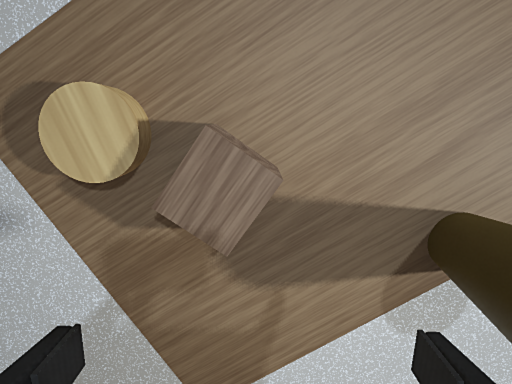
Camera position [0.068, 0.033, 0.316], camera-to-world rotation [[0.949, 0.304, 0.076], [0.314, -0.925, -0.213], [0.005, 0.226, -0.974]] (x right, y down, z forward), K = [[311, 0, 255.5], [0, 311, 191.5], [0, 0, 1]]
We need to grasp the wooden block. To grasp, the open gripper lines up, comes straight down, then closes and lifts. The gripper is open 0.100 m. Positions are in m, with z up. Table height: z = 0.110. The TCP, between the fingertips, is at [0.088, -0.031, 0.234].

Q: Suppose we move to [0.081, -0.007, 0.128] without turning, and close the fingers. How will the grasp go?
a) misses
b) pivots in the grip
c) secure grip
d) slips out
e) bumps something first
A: e
